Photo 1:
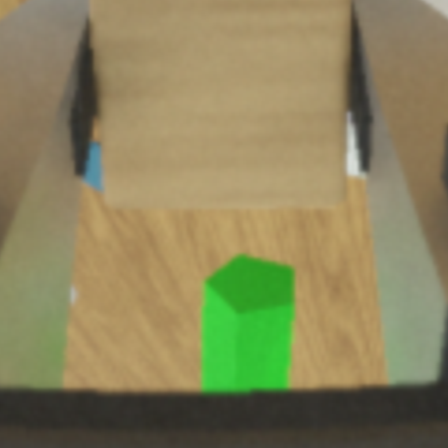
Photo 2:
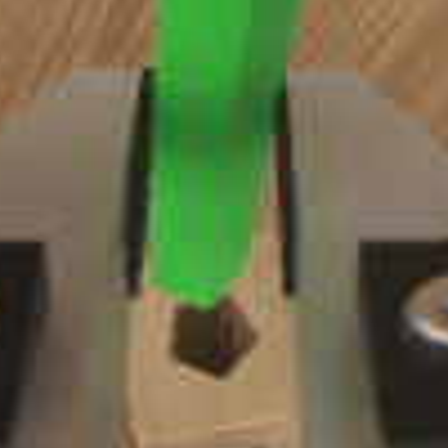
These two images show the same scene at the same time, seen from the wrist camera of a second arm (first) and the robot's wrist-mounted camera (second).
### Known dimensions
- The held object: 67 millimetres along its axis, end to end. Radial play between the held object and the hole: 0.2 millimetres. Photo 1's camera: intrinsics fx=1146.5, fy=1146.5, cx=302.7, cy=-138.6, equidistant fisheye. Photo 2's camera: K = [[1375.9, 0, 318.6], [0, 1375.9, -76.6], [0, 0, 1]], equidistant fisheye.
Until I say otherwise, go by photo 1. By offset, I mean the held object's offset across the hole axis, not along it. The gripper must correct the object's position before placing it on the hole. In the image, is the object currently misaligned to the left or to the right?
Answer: To the right
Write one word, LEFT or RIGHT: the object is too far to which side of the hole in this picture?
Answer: RIGHT
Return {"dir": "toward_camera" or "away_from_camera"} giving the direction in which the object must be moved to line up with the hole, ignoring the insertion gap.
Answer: {"dir": "away_from_camera"}
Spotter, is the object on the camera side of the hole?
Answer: Yes
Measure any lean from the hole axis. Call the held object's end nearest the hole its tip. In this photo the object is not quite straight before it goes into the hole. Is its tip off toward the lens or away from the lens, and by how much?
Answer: Toward the lens, 3°
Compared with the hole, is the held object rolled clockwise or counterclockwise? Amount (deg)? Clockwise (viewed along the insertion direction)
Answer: 1° counterclockwise
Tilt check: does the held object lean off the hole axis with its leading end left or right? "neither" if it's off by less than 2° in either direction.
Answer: right
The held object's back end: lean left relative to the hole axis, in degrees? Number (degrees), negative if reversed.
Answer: 3
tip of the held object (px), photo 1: [253, 283]
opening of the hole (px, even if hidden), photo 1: [226, 151]
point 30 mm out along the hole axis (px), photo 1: [233, 361]
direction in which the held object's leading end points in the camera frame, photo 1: [0.06, -0.94, -0.33]
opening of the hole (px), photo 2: [212, 334]
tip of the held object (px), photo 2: [194, 261]
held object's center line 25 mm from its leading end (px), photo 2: [203, 167]
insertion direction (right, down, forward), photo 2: [-0.05, 0.60, 0.80]
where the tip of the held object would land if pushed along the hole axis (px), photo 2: [199, 316]
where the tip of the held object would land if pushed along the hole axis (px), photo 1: [251, 155]
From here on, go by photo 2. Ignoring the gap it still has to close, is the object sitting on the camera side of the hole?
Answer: No
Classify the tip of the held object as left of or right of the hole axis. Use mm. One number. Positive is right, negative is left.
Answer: -1
